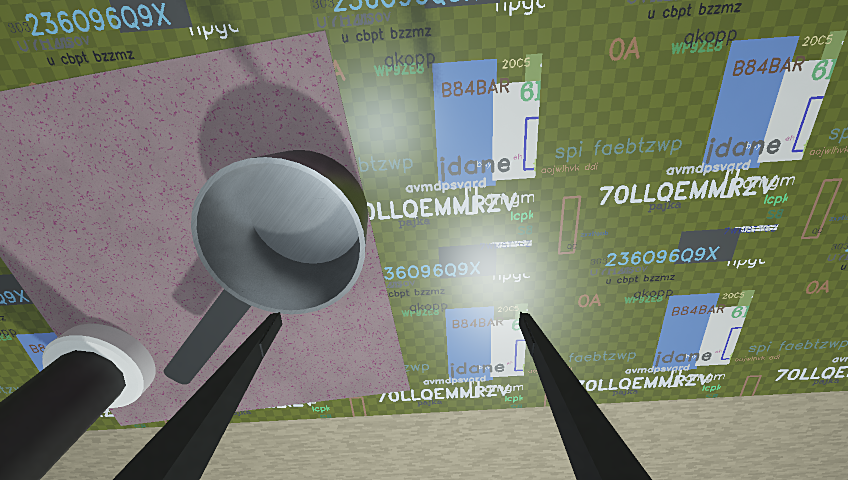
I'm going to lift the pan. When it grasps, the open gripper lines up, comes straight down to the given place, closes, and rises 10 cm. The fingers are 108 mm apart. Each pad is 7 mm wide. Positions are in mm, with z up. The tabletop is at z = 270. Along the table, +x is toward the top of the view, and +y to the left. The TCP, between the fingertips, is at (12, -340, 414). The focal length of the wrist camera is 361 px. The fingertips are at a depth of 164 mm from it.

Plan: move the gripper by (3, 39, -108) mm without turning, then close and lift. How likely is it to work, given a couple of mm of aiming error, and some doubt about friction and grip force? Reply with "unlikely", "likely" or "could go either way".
likely

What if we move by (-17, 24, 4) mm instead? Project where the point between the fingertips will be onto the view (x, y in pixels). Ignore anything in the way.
(350, 353)

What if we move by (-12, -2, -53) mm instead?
(409, 281)

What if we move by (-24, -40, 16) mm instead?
(491, 384)

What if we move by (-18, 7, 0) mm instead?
(386, 349)

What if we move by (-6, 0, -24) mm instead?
(403, 298)

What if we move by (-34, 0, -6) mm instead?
(402, 365)

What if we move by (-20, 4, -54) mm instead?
(398, 292)

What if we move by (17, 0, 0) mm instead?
(399, 285)
